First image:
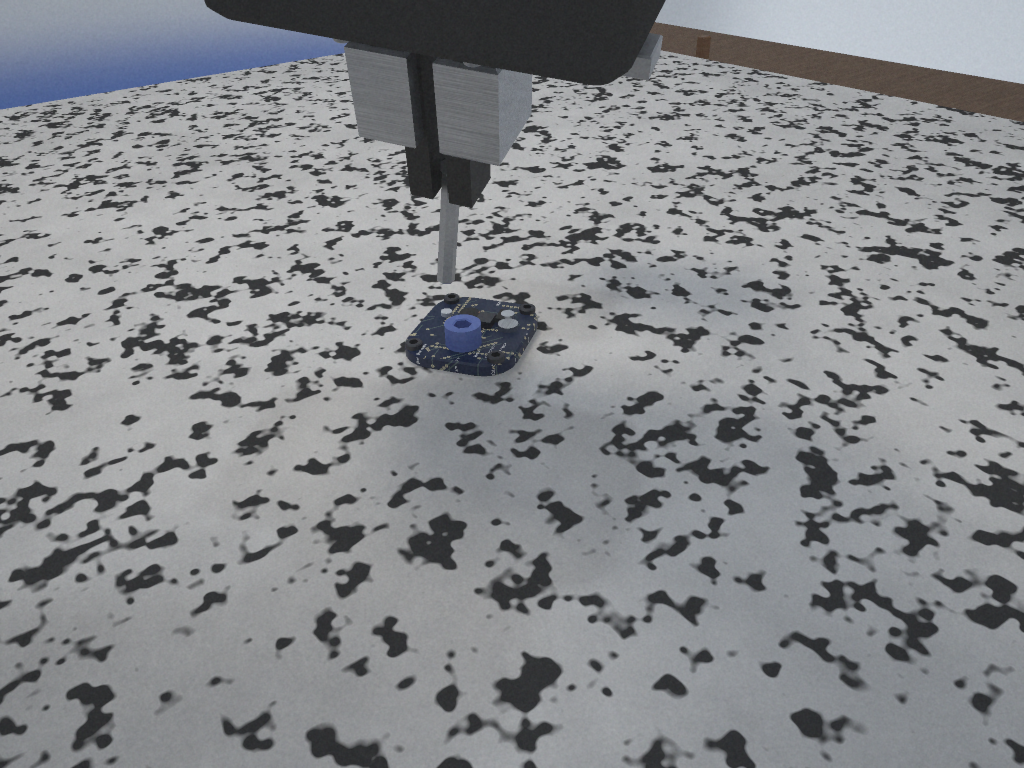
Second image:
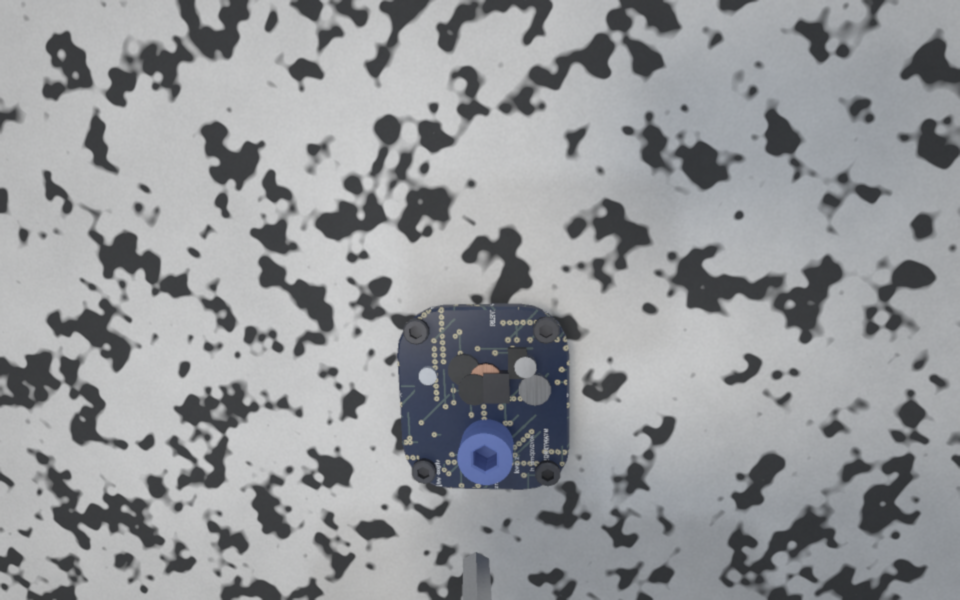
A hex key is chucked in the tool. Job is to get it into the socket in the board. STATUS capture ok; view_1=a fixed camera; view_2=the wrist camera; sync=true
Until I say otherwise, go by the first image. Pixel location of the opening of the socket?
(462, 323)
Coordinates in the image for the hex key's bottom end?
(445, 280)
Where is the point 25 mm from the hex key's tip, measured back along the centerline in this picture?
(449, 208)
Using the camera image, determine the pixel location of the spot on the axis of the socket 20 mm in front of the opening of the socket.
(459, 271)
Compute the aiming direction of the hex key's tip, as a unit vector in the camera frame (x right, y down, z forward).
[-0.10, 0.82, 0.56]
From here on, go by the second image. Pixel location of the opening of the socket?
(484, 459)
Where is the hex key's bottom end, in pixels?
(476, 564)
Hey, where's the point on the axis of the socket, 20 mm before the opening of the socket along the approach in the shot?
(476, 508)
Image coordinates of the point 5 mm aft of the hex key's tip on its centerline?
(476, 581)
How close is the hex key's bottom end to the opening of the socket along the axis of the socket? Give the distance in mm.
21.6 mm
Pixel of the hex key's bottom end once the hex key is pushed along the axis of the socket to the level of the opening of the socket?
(485, 502)
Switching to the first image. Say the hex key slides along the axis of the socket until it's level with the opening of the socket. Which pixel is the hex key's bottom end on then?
(450, 338)
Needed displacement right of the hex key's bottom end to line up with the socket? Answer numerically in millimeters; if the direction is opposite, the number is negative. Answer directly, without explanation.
4.6
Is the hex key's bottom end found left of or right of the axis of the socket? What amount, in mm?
left, 4.6 mm
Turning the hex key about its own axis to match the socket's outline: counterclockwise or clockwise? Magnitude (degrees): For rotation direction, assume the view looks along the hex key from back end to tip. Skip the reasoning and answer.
counterclockwise, 1 degree
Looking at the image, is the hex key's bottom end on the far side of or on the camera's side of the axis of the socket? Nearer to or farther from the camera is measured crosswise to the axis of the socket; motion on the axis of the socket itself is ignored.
camera's side
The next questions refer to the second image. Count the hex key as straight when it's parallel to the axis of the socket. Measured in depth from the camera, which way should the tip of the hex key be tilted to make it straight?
Toward the camera
